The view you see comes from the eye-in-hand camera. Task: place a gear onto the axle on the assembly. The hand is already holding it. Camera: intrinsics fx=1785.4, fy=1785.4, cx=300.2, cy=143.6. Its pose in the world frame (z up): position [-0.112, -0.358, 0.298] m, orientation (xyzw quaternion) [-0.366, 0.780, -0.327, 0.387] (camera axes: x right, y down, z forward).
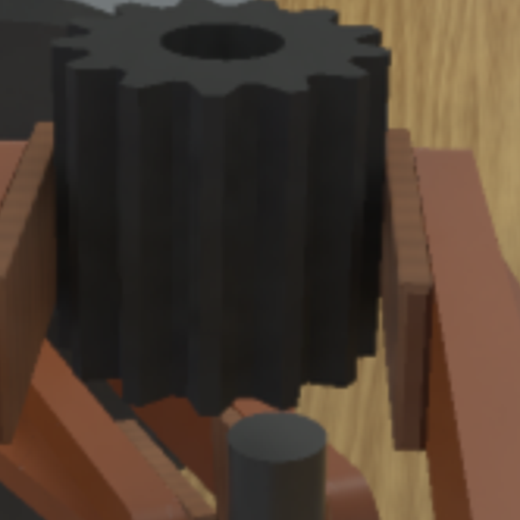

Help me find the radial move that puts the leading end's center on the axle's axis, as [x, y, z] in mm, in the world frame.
[-1.0, -4.2, -1.9]
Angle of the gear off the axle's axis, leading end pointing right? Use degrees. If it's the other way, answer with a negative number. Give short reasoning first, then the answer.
Leading end at x=218, y=339
20 mm back along its center line: x=221, y=89
If it were straight, that would be at x=218, y=89
The difference has a component of 3.4 px right
At about 13.87 px/mm, that's 3.4 / 13.87 = 0.2 mm
Its back end leans asin(0.2 / 20) = 1° that way, so its leading end points left
Final answer: -1
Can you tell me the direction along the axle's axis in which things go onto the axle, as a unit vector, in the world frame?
[0.00, 0.42, -0.91]
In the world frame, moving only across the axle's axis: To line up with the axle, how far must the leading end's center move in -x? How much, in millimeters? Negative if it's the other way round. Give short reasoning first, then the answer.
Move right ≈ 4.6 mm, along [-0.41, -0.83, -0.38]
Move away from the camera ≈ 1.0 mm, along [0.91, -0.37, -0.17]
x: 4.6 × -0.41 + 1.0 × 0.91 = -1.0 mm
Final answer: 1.0
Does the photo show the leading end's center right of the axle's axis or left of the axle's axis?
left
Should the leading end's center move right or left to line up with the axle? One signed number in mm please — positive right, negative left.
4.6
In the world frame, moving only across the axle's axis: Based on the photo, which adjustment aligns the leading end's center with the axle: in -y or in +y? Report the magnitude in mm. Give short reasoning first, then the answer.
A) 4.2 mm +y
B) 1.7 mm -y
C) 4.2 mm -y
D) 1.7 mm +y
Move right ≈ 4.6 mm, along [-0.41, -0.83, -0.38]
Move away from the camera ≈ 1.0 mm, along [0.91, -0.37, -0.17]
y: 4.6 × -0.83 + 1.0 × -0.37 = -4.2 mm
Final answer: C
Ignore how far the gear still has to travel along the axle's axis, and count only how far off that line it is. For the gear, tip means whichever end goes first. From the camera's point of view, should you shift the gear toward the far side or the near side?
The far side
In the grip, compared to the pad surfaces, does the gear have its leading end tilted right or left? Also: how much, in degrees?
left, 1 degree
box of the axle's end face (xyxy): [227, 411, 327, 461]
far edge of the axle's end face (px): x=276, y=411
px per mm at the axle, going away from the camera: 6.4
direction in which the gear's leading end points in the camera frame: [-0.03, 0.94, 0.35]
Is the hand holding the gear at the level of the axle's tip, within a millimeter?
no
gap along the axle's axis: 8.9 mm
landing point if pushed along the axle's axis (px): x=218, y=442
